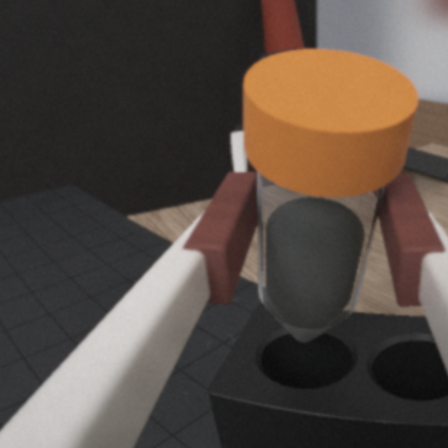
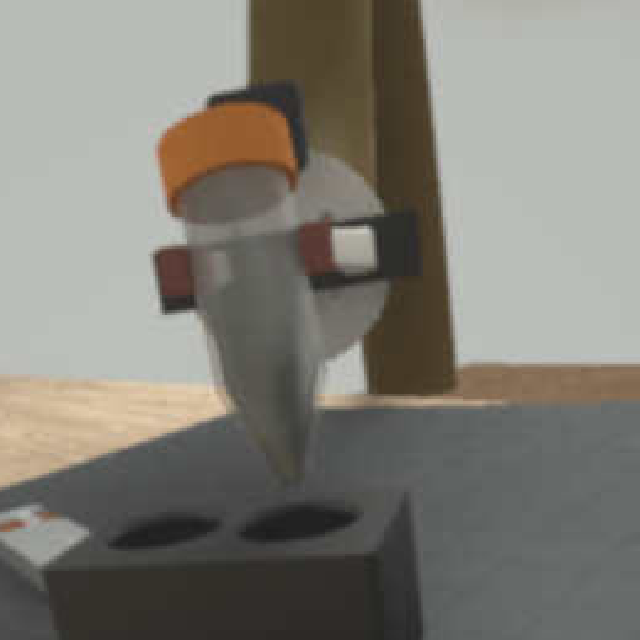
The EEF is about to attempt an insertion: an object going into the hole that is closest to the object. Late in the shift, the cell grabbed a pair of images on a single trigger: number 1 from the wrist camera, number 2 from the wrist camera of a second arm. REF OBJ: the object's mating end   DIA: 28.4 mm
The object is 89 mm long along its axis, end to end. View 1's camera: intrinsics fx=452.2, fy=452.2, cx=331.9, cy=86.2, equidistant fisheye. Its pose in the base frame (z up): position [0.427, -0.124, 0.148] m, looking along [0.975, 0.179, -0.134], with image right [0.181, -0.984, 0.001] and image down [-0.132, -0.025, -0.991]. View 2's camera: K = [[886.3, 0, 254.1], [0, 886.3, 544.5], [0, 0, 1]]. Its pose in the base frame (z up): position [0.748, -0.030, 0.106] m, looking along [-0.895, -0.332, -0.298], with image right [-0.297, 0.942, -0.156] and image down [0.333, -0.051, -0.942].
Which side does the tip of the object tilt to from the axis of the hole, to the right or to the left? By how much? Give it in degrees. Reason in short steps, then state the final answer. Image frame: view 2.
Tip at (292, 481)
50 mm back along its center line: (252, 290)
If it were straight, that would be at (262, 276)
The difference has a component of 11.9 px to the left
At about 4.1 px/mm, that's 11.9 / 4.1 = 2.9 mm
Its rear end leans asin(2.9 / 50) = 3° that way, so its tip points to the right
=> right, 3 deg
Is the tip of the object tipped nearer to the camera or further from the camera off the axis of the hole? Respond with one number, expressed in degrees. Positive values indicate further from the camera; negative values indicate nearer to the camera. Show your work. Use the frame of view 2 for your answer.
If it were straight, the object would be seen about 76° from end-on
It's seen about 97° from end-on
Its rear end leans 97 - 76 = 21° further from the camera, so its tip points nearer to the camera
=> -21
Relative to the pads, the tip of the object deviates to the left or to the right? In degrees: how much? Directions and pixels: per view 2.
right, 6 deg
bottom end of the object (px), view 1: (304, 333)
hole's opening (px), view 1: (306, 354)
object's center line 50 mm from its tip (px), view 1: (315, 227)
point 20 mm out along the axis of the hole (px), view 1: (304, 307)
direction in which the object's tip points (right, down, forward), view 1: [-0.10, 0.88, 0.46]
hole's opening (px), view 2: (296, 520)
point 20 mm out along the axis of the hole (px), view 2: (285, 443)
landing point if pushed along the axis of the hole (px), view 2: (298, 519)
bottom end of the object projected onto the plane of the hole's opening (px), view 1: (304, 355)
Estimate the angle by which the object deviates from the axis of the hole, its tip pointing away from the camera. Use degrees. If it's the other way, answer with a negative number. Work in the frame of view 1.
20
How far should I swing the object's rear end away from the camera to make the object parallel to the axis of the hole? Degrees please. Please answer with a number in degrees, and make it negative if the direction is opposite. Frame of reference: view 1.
20
